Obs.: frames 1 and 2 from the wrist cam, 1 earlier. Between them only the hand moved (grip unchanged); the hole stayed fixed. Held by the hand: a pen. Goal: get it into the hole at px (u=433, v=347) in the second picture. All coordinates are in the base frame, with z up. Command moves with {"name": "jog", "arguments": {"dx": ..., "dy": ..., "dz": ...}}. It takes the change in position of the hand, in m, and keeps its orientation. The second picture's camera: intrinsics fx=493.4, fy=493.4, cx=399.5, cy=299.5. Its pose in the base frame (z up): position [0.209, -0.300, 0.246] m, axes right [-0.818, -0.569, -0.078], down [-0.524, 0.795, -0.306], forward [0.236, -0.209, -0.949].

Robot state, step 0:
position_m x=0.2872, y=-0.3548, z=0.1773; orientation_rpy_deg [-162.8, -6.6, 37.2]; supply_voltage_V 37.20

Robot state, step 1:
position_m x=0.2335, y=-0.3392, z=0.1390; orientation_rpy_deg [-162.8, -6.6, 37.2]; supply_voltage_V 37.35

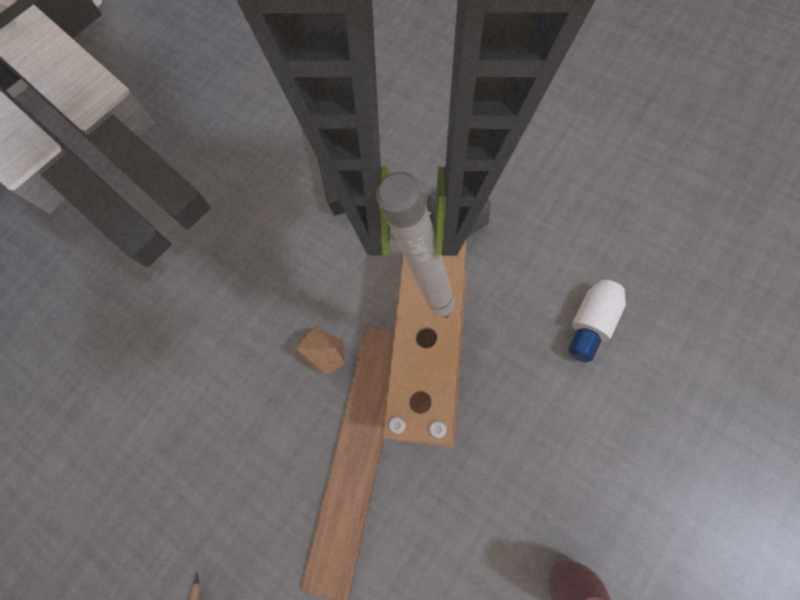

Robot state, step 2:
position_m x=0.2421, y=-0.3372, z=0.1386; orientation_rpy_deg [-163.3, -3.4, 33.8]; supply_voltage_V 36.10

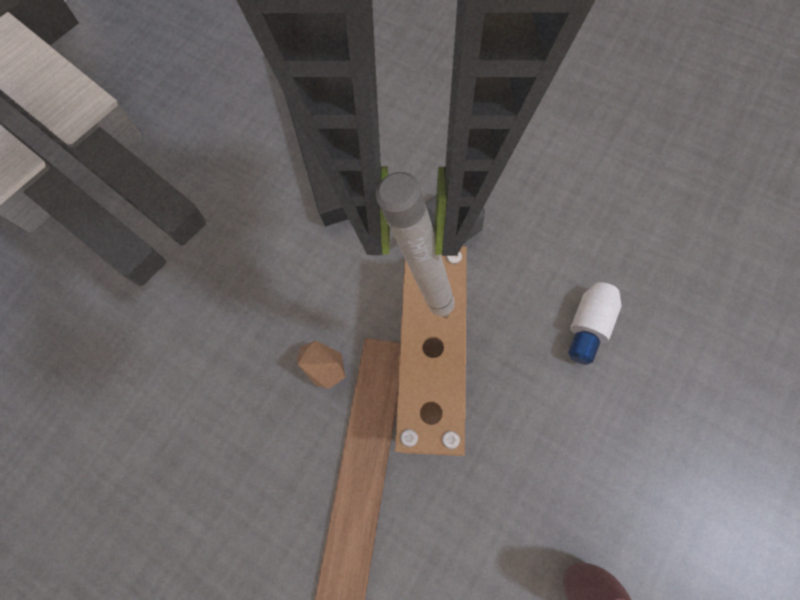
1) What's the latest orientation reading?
[-163.3, -3.4, 33.8]
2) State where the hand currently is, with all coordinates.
x=0.2421, y=-0.3372, z=0.1386
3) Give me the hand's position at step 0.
x=0.2872, y=-0.3548, z=0.1773
